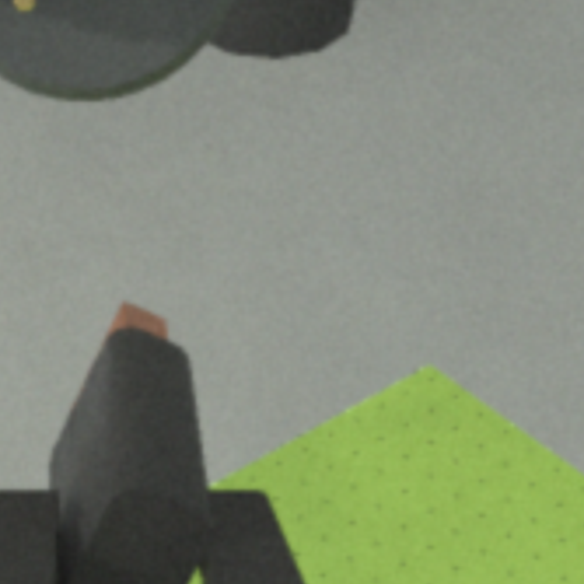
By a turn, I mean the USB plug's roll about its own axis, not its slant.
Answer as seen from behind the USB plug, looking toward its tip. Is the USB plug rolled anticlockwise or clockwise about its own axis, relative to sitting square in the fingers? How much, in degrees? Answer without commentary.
Clockwise, 24°

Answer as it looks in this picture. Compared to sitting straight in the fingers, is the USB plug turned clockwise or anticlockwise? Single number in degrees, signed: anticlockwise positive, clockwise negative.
-24

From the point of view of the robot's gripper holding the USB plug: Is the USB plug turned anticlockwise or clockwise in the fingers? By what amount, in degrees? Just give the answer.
Clockwise, 24°

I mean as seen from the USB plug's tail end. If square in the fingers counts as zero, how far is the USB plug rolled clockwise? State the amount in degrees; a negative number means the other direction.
24
